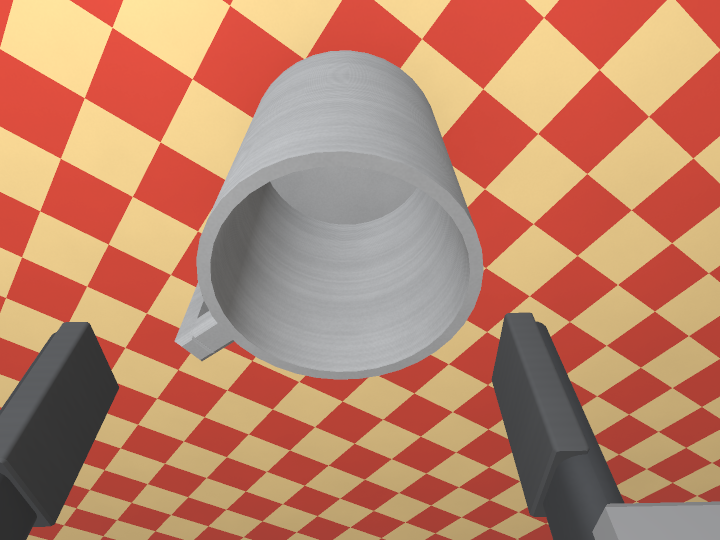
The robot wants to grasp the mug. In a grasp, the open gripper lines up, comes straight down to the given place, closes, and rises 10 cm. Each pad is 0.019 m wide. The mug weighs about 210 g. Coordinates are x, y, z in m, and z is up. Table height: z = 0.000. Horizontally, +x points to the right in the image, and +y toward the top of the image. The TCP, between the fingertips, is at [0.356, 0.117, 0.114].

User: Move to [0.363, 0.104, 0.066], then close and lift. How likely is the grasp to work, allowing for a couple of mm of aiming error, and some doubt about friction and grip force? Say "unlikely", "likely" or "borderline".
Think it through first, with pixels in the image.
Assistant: Open fingertips: [200, 273] and [477, 267]
Their height above the table: 0.066 m
Way in: clear.
The fingers overlap it by 0.024 m from their tips.
Width at the pads: 0.074 m
Once gripped, the pads press on it about 10° from head-on.
Weight: about 210 g
Center of mass: [329, 202], 0.011 m horizontally from the middle of where it's gripped
The pads can hold that.
Answer: likely

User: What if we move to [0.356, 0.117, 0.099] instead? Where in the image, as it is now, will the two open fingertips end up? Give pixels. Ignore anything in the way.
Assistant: [130, 311] and [483, 304]

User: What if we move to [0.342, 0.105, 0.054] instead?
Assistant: [144, 251] and [409, 245]

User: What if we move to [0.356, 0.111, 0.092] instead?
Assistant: [145, 311] and [474, 304]

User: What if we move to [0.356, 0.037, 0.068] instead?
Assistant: [212, 411] and [437, 407]

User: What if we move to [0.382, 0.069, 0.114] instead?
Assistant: [249, 473] and [562, 467]

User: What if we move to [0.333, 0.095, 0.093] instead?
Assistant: [80, 357] and [390, 351]

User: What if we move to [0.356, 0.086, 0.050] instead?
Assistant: [200, 287] and [443, 282]

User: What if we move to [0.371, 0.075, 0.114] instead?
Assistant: [206, 460] and [526, 454]
